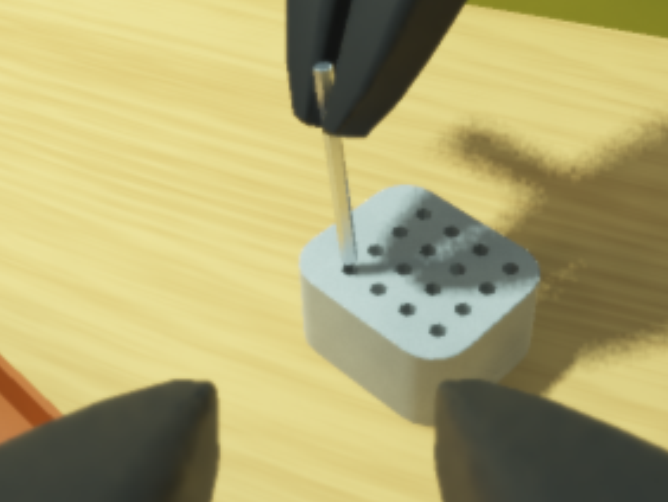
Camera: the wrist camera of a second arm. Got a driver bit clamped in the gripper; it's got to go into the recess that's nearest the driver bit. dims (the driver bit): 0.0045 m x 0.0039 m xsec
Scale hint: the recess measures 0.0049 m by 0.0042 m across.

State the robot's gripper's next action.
Swing the driver bit's top 5 degrees right and 8 degrees closer to the camera, pivoting on its leading end. Then push it straight in.
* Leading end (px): (349, 260)
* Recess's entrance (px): (350, 269)
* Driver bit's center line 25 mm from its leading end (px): (338, 181)
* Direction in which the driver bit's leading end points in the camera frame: [0.12, 0.90, 0.42]
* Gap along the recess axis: 3 mm
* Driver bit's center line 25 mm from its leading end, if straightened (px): (347, 189)
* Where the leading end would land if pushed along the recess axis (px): (349, 269)
